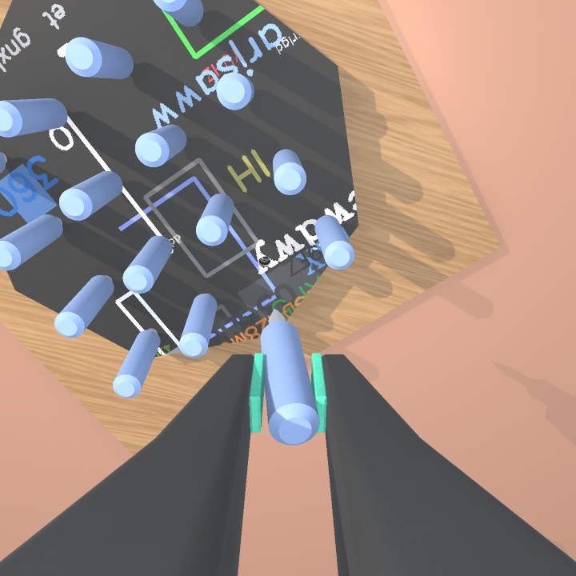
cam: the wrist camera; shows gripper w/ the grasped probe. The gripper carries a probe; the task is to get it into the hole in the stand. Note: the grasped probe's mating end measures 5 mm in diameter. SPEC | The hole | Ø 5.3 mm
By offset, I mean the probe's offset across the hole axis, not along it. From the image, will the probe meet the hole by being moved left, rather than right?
Yes
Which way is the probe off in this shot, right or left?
It's off to the right.
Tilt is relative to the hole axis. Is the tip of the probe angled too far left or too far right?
Too far left
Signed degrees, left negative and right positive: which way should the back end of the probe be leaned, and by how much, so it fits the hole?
-3°
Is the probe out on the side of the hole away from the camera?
No
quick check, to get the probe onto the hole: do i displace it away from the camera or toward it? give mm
away from the camera, 8.1 mm
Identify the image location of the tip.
[275, 309]
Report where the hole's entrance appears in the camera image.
[264, 261]
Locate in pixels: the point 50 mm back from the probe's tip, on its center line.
[291, 408]
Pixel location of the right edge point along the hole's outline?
[270, 261]
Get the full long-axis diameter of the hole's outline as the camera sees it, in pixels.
12 px
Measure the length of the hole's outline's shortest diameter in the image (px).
11 px
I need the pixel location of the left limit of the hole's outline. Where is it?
[258, 262]
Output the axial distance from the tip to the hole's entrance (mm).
68.7 mm
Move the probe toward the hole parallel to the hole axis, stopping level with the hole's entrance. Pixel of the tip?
[272, 244]
